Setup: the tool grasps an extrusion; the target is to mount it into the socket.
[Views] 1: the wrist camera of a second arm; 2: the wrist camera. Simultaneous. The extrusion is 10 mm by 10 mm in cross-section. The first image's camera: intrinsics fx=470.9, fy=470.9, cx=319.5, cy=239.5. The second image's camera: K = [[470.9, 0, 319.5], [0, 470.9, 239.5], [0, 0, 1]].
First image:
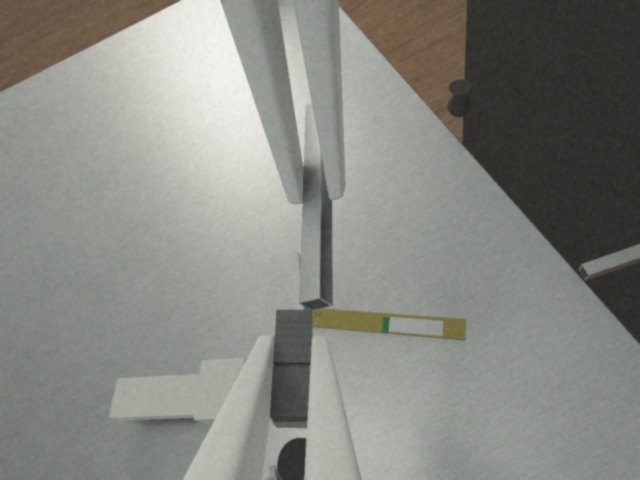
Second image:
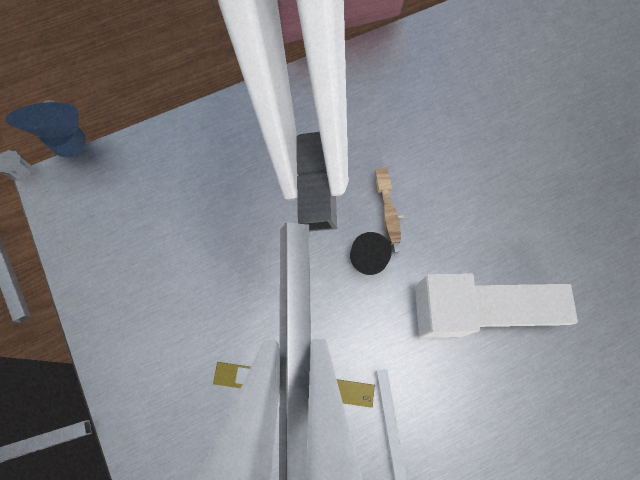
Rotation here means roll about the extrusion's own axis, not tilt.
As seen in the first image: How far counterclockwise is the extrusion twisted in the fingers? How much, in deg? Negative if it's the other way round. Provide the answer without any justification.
21
